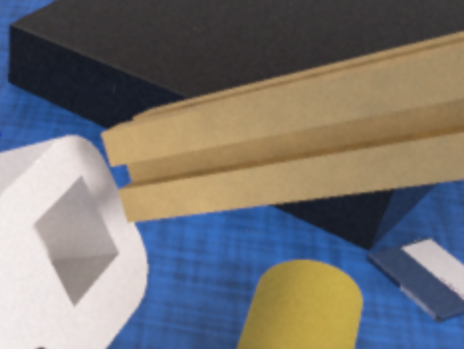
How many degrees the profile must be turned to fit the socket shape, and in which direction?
13° counterclockwise

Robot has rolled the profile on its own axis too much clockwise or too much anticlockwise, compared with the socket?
clockwise

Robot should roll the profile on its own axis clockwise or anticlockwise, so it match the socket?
anticlockwise

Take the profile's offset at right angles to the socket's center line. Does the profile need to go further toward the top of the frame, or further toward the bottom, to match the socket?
Further toward the bottom

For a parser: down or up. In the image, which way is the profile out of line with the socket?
up

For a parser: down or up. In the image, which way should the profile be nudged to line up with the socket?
down

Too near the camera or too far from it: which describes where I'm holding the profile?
Too far from it.
